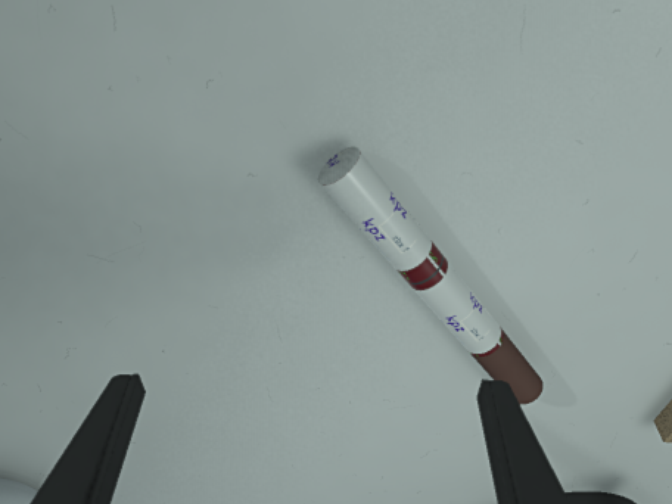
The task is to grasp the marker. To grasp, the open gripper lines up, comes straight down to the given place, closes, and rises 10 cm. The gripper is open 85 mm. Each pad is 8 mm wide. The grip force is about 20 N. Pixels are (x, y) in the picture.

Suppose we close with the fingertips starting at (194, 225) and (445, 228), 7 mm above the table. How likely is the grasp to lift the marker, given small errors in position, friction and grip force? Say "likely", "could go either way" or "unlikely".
could go either way
